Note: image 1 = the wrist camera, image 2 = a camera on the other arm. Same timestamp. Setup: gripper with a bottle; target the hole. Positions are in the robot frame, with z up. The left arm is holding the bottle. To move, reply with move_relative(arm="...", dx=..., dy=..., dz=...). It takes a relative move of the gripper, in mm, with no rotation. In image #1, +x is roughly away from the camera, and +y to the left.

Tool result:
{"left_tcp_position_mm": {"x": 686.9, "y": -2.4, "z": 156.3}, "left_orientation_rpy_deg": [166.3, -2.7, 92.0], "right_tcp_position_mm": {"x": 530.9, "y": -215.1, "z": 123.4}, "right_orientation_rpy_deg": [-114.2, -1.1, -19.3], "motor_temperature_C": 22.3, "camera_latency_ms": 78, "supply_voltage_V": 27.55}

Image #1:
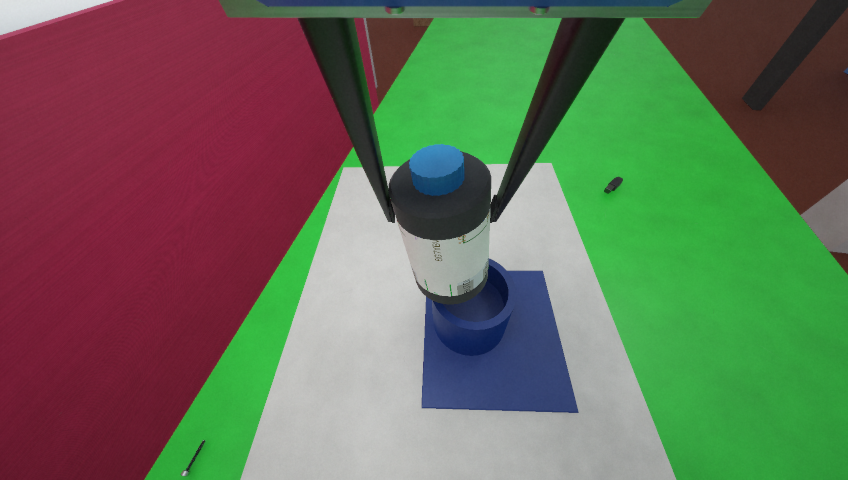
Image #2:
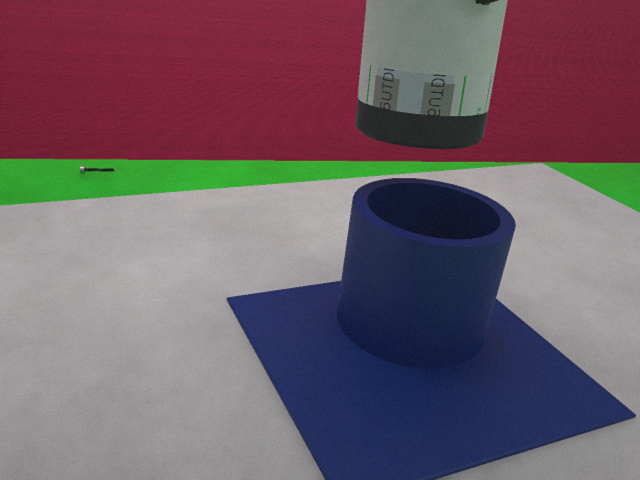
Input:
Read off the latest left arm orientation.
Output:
[166.3, -2.7, 92.0]
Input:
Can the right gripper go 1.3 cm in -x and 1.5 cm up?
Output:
move_relative(arm="right", dx=-13.0, dy=0.0, dz=15.0)
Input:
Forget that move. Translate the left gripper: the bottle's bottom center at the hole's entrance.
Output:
move_relative(arm="left", dx=1.7, dy=-19.5, dz=-28.8)
